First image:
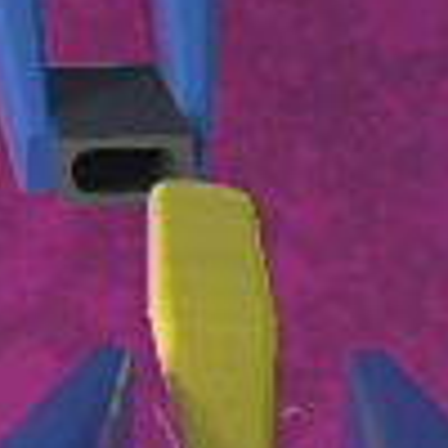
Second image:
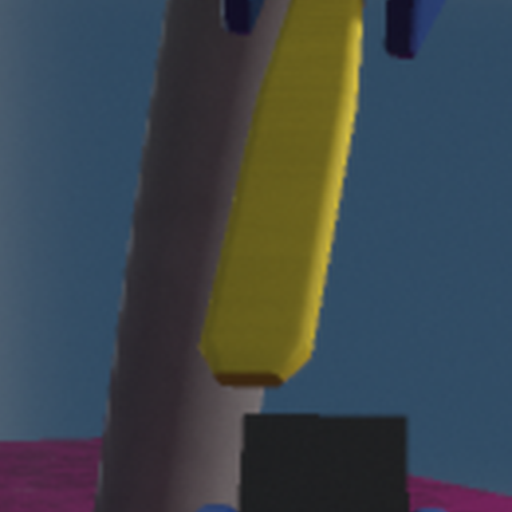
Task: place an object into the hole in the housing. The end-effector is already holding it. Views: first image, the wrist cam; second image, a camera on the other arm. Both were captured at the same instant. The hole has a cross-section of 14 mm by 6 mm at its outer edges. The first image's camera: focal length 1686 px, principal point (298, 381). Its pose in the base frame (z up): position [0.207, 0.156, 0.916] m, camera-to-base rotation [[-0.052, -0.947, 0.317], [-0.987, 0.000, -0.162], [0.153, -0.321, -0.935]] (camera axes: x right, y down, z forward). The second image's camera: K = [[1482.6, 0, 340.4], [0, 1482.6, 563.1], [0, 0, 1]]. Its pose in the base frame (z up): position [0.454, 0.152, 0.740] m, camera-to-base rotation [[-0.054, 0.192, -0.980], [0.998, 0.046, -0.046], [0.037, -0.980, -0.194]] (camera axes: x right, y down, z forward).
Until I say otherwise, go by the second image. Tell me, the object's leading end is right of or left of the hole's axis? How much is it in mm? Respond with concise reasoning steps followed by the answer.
Leading end at (248, 379), hole at (324, 440)
Gap along the axis ≈ 8.3 mm
Pushed straight in, it lands at (245, 441)
Its miss has a component of 79.3 px left
Scale that way ≈ 9.6 px/mm
Offset = 79.3 / 9.6 = 8.3 mm
Answer: Left, 8.3 mm
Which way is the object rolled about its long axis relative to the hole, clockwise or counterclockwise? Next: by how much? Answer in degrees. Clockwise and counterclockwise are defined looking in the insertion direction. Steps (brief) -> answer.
Across its leading end, its midline runs from (215, 378) to (282, 380)
Matched to the hole, that would run from (214, 375) to (283, 383)
So it's rolled about 8° clockwise
Answer: Clockwise, 8 degrees
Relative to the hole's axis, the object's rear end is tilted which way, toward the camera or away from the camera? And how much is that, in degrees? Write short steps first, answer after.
Leading end at (248, 379)
50 mm back along its center line: (314, 61)
If it were straight, that would be at (265, 67)
The difference has a component of 9.9 px toward the camera
At about 6.52 px/mm, that's 9.9 / 6.52 = 1.5 mm
Its rear end leans asin(1.5 / 50) = 2° that way, so its leading end points away from the camera
Answer: Toward, 2 degrees
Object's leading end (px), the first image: (201, 193)
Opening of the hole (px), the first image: (126, 170)
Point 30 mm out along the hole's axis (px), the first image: (156, 253)
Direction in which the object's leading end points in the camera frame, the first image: [-0.08, -0.39, 0.92]
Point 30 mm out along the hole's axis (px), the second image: (328, 230)
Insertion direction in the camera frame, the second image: [-0.01, 0.85, -0.53]
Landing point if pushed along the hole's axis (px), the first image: (191, 173)
